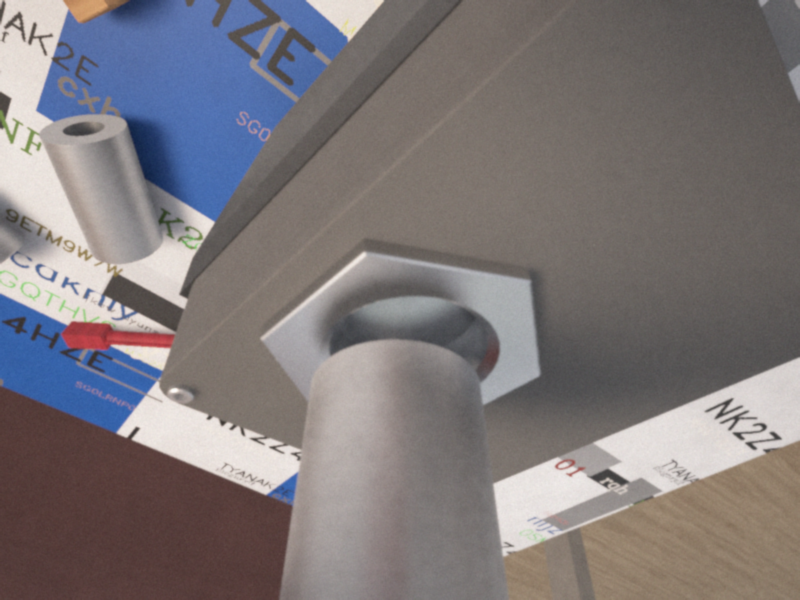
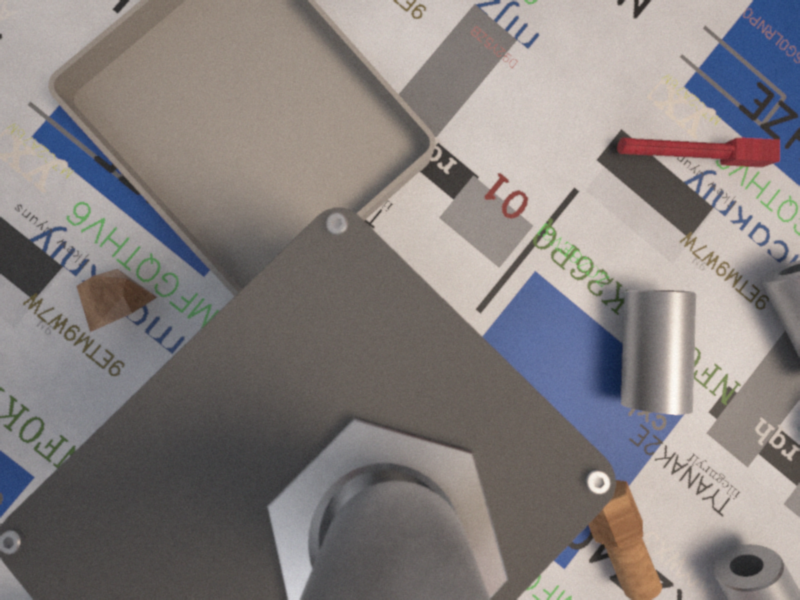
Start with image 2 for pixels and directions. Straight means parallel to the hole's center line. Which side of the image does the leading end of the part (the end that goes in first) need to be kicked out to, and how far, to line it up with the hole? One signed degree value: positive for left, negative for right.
-2.6°
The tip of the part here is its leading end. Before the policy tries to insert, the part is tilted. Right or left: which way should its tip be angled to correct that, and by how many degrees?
Right, 2.6 degrees
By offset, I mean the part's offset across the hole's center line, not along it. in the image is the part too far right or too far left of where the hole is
too far right
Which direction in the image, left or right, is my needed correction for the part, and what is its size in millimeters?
Left, 3.0 mm
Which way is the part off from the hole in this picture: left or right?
right
